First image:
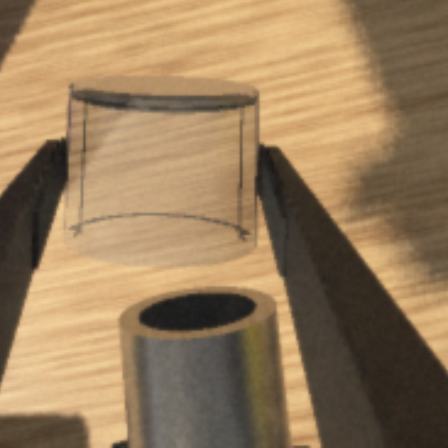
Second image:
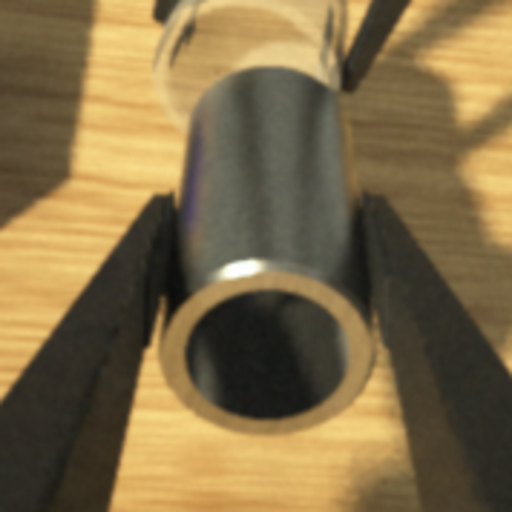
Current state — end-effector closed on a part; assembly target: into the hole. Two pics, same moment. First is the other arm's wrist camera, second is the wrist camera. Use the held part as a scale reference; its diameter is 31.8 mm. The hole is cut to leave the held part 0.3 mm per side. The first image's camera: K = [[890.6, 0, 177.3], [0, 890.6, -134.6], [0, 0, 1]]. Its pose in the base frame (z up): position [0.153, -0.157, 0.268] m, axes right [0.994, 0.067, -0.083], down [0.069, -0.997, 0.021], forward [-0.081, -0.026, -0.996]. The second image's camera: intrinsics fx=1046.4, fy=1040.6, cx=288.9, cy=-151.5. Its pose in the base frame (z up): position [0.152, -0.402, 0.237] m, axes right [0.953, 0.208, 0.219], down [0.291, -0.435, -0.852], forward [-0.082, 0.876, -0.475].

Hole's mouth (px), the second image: (245,79)
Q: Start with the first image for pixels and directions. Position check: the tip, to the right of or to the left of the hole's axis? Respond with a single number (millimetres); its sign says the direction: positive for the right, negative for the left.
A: +8
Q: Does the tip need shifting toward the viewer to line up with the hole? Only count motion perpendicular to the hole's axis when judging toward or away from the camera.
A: Yes
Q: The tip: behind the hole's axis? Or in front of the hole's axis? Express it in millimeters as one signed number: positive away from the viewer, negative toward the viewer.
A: +2
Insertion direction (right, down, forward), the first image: [0.03, -0.99, 0.14]
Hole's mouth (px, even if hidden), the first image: (159,237)
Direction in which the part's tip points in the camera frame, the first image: [-0.10, -0.98, 0.18]
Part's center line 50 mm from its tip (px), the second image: (267,329)
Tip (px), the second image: (269,137)
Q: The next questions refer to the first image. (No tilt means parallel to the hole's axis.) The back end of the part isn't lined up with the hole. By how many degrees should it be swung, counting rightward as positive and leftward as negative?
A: -7.5°
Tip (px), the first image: (197,310)
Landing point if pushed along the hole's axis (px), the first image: (199,236)
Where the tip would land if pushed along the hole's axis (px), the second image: (278,98)
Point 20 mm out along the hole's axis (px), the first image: (156,343)
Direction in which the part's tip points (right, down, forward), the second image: [-0.01, -0.31, 0.95]
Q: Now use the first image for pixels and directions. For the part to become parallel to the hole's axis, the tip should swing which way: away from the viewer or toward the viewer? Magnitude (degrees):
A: Toward, 2.4°
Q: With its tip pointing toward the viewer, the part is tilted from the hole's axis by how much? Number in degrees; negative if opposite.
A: -2.4
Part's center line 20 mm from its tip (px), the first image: (207,419)
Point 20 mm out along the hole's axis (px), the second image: (227,133)
